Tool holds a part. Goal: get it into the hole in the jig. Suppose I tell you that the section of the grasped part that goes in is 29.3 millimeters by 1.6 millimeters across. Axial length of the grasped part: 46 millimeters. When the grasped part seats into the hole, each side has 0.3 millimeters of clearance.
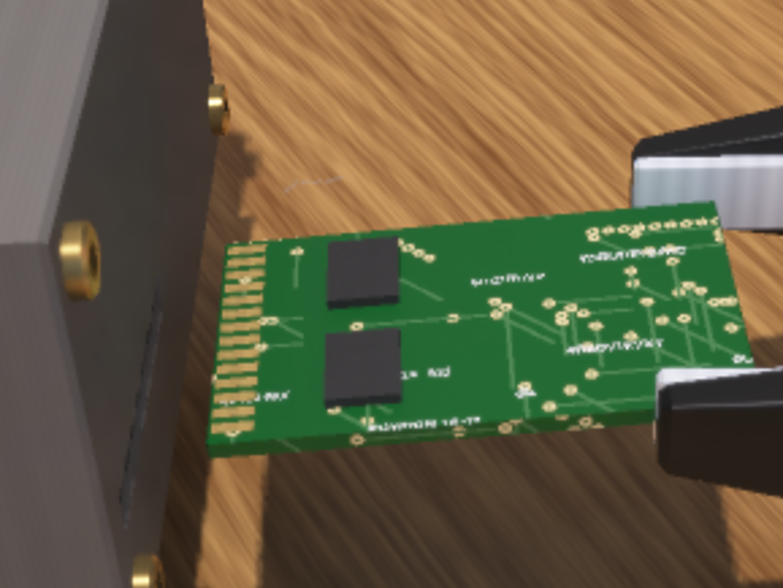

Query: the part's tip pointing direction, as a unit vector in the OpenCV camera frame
[-0.99, 0.08, 0.08]

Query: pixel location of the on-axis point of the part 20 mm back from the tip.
(440, 326)

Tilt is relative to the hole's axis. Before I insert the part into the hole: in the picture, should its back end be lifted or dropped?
Dropped

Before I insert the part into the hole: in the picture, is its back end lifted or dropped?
Lifted

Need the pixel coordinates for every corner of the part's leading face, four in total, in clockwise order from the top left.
(224, 244), (227, 257), (208, 459), (205, 444)

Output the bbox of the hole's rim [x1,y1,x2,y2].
[121, 284, 161, 522]

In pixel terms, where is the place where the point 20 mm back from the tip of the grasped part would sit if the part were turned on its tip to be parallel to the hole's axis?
(440, 334)

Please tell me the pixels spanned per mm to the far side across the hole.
2.0

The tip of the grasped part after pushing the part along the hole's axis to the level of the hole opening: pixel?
(151, 348)

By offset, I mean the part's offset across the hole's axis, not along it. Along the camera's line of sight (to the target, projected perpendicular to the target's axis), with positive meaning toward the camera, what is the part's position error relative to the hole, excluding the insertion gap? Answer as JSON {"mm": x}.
{"mm": -5.8}

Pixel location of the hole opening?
(142, 396)

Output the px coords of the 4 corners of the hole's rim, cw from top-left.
(158, 284), (161, 305), (125, 522), (121, 501)

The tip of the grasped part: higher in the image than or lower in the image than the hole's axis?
higher

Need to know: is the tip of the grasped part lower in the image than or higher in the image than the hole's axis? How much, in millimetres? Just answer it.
higher, 4.2 mm

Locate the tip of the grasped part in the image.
(217, 345)
